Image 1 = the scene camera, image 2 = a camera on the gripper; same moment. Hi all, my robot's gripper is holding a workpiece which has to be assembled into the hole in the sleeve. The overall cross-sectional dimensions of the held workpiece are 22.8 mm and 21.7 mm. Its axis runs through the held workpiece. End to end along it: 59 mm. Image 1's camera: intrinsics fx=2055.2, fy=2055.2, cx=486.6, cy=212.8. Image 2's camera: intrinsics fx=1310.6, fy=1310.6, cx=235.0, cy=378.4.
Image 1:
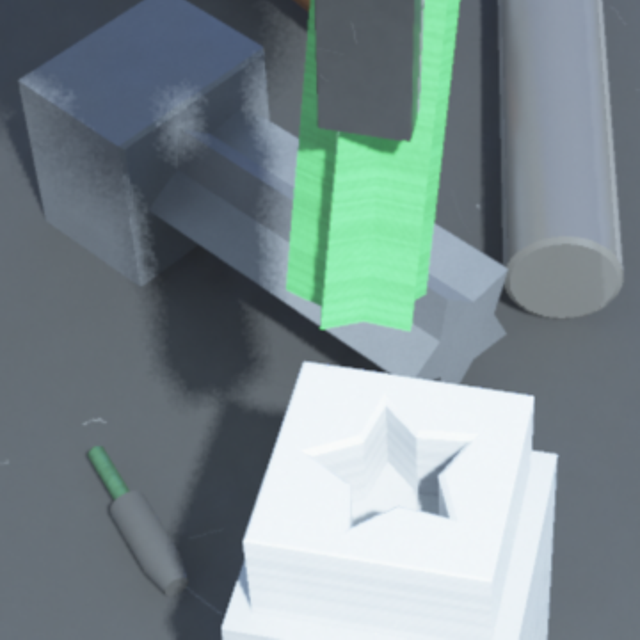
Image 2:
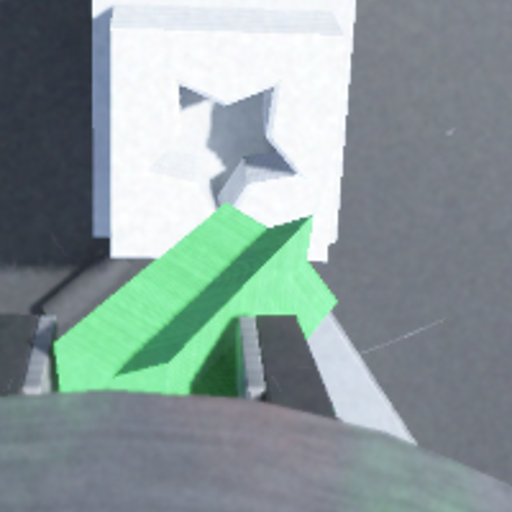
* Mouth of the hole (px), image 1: [393, 465]
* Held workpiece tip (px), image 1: [358, 302]
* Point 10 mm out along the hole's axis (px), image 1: [392, 429]
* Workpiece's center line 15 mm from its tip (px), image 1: [367, 217]
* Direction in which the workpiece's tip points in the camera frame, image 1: [-0.11, 0.91, 0.40]
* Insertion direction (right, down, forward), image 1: [-0.01, 0.71, 0.70]
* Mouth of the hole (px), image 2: [223, 151]
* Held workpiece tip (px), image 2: [267, 268]
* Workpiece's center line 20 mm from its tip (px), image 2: [224, 313]
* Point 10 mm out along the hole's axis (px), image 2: [225, 168]
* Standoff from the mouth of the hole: 48 mm
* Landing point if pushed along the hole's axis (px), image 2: [251, 169]
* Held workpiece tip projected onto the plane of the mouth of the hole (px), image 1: [367, 486]
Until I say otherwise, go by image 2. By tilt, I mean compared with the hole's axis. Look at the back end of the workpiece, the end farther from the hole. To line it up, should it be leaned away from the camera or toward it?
Away
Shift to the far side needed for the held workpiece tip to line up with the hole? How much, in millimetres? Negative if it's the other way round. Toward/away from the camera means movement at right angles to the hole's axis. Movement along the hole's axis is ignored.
-4
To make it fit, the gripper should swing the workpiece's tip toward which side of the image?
Left
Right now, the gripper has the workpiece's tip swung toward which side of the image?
Right
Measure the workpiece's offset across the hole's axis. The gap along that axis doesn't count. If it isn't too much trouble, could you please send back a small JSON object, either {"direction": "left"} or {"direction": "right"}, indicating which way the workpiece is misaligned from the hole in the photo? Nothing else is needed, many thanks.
{"direction": "right"}
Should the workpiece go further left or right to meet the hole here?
left
